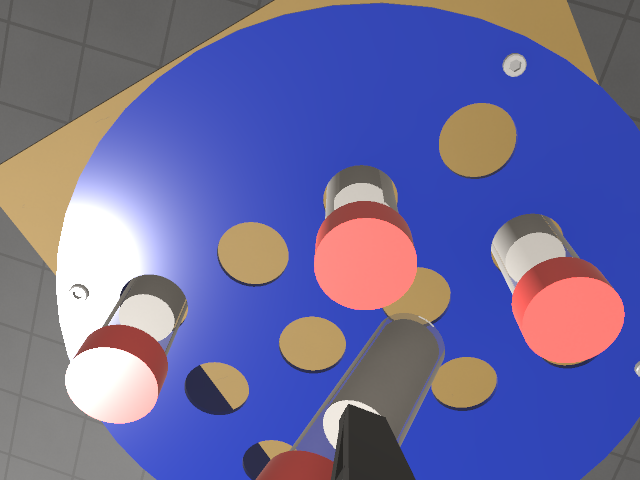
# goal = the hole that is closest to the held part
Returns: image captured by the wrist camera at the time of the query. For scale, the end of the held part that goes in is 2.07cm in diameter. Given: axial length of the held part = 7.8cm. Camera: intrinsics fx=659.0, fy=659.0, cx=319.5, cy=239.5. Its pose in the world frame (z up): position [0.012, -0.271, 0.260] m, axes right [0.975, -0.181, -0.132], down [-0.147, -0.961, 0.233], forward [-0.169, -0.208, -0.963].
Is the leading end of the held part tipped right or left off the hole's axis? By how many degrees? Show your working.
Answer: Leading end at (410, 343)
50 mm back along its center line: (345, 451)
If it were straight, that would be at (432, 469)
The difference has a component of 82.5 px left
At about 4.46 px/mm, that's 82.5 / 4.46 = 18.5 mm
Its back end leans asin(18.5 / 50) = 22° that way, so its leading end points right
Final answer: Right, 22°
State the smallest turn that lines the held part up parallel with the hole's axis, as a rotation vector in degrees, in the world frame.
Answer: [6, 21, 4]
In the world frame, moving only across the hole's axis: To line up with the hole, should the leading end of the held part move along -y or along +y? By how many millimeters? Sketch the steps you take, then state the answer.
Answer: Move right ≈ 4.0 mm, along [1.00, 0.03, -0.06]
Move to the far side ≈ -0.9 mm, along [0.01, -0.98, -0.21]
y: 4.0 × 0.03 + -0.9 × -0.98 = 1.0 mm
Final answer: +y, 1.0 mm
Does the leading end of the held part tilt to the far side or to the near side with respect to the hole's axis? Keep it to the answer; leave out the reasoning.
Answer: Far side
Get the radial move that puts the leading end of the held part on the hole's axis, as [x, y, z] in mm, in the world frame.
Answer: [4.0, 1.0, -0.1]
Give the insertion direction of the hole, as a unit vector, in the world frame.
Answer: [-0.07, 0.20, -0.98]
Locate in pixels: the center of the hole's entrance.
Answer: (415, 298)
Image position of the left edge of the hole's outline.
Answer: (381, 304)
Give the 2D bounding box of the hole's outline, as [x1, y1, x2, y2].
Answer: [380, 267, 451, 328]
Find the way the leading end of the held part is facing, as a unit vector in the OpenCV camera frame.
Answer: [0.41, -0.36, 0.84]
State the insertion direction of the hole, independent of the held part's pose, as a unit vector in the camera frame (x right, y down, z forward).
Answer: [0.03, -0.41, 0.91]
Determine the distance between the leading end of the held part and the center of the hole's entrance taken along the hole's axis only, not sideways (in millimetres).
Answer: 23.2 mm
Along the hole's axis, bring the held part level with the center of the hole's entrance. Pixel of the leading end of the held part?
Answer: (403, 303)
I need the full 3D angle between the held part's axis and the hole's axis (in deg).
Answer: 23°
